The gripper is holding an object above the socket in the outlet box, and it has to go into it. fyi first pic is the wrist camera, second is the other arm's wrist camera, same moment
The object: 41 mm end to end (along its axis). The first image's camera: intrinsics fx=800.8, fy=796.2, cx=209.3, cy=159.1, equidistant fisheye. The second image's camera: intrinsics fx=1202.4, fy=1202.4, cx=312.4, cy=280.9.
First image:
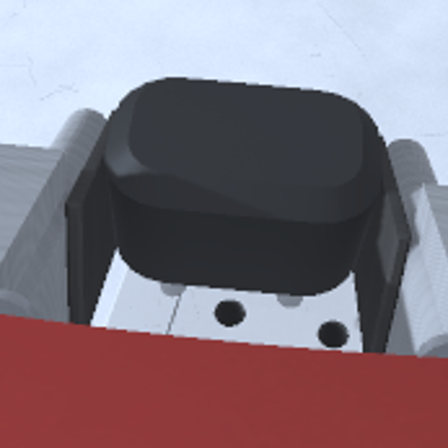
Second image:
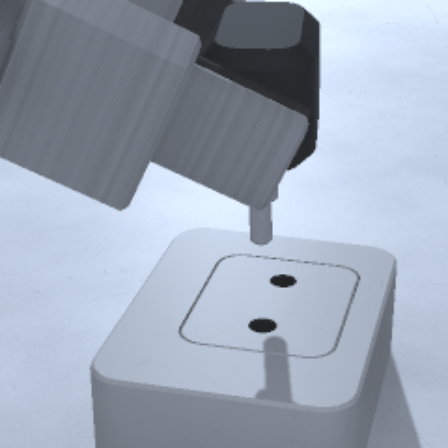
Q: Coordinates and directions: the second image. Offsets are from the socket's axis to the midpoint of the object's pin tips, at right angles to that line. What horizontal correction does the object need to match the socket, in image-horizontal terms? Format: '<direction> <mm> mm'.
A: right 2.0 mm

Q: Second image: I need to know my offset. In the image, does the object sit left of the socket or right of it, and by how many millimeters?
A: Left of it, 2.0 mm

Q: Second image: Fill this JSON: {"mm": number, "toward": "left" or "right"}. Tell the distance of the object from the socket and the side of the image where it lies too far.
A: {"mm": 2.0, "toward": "left"}

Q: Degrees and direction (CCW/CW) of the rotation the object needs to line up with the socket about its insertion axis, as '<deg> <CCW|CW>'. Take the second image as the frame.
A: 9 CW

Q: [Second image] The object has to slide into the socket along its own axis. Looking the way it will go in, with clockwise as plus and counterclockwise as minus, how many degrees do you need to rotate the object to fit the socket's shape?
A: +9°

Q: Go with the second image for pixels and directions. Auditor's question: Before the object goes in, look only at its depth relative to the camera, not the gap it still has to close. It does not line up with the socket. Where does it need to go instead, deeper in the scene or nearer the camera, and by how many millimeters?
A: Nearer the camera, 9.2 mm

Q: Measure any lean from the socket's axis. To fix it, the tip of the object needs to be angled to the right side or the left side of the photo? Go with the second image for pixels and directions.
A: It needs to be angled to the left side.

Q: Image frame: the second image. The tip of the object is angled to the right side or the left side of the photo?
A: It is angled to the right side.

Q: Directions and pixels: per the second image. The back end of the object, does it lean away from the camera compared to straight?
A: No
